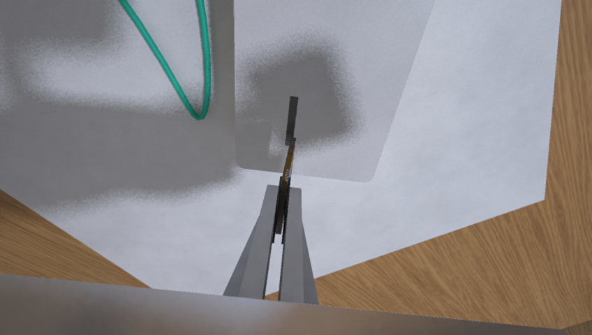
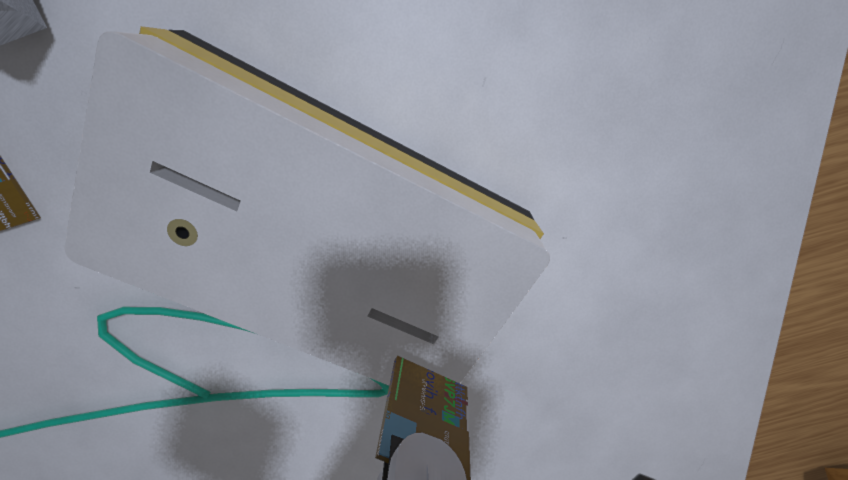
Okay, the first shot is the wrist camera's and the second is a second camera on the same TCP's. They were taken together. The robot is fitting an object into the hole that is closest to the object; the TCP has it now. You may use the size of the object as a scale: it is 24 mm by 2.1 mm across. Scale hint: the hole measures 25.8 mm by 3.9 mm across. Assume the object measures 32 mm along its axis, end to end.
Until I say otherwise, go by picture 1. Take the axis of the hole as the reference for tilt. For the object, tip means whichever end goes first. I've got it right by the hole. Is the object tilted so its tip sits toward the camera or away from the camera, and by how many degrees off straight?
Tip away from the camera, 3°
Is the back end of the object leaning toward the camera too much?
Yes
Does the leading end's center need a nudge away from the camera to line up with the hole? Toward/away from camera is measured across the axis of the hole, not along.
No
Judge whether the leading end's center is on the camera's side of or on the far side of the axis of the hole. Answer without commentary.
Far side
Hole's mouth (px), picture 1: (291, 122)
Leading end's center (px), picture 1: (290, 161)
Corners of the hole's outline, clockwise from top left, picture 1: (290, 95), (298, 97), (292, 146), (284, 145)
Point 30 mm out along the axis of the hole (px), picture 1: (287, 156)
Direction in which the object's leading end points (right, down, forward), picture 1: [0.08, -0.52, 0.85]
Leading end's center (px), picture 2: (431, 373)
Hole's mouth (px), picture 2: (403, 326)
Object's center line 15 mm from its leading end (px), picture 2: (428, 414)
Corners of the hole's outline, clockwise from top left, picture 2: (371, 307), (439, 336), (433, 344), (366, 316)
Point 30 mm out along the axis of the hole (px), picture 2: (398, 393)
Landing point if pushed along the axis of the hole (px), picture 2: (430, 333)
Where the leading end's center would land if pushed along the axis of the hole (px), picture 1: (292, 140)
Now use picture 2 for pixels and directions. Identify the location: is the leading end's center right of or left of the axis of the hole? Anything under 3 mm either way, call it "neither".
Right
